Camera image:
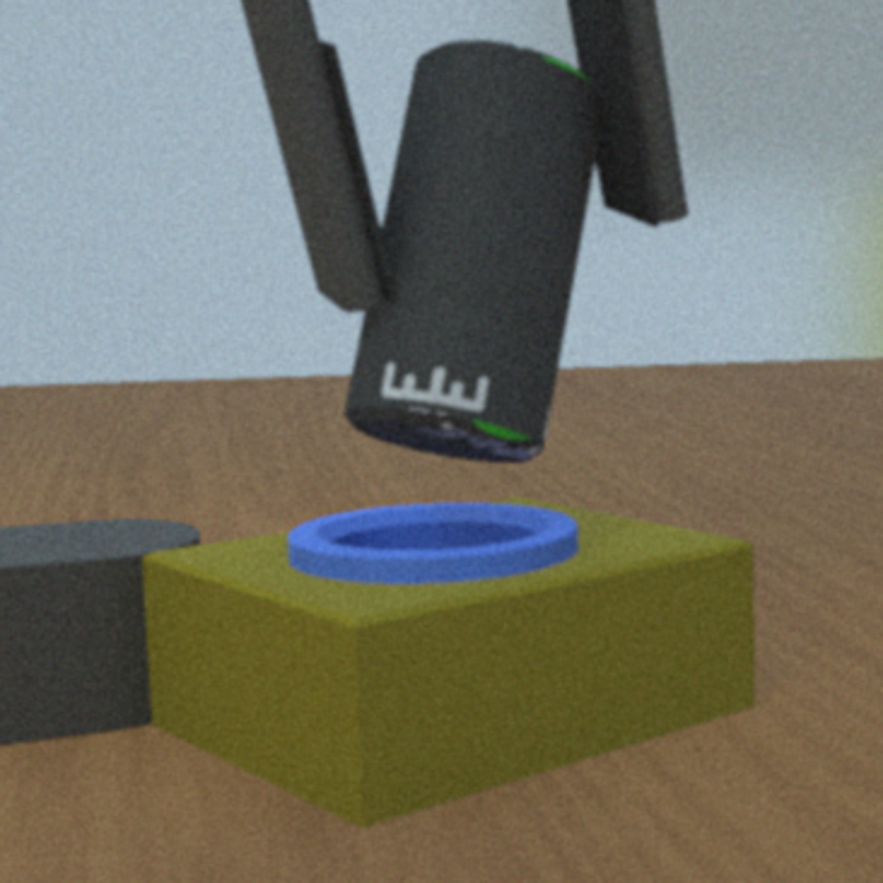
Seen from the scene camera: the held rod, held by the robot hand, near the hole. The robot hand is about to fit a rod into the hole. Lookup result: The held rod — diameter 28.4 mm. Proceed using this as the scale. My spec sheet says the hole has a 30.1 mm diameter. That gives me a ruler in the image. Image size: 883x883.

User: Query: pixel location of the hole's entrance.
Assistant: (435, 526)
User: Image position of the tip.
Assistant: (443, 442)
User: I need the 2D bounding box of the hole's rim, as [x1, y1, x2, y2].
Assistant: [330, 508, 539, 547]
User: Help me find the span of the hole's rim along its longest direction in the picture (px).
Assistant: 209 px
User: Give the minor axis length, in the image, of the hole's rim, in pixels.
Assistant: 38 px
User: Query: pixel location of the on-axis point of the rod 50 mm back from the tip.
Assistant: (505, 114)
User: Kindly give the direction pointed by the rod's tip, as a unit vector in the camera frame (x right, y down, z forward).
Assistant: [-0.15, 0.97, -0.19]
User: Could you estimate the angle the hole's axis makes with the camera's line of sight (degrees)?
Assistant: 79°
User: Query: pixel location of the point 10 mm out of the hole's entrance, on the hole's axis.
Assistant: (433, 459)
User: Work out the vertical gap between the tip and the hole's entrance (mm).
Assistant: 13.2 mm
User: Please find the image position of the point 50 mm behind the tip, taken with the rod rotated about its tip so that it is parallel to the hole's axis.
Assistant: (431, 81)
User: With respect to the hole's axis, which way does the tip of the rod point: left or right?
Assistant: left
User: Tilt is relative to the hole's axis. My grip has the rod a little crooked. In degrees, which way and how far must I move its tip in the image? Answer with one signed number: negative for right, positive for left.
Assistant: -12°
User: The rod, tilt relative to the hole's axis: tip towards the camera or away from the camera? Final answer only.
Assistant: towards
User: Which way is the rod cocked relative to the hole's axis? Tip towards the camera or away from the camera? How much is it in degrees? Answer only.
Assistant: towards, 17°
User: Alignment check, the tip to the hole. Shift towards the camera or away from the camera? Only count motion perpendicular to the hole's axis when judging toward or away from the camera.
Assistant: away
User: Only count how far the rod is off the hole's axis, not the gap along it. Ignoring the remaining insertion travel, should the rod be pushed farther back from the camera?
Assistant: Yes.
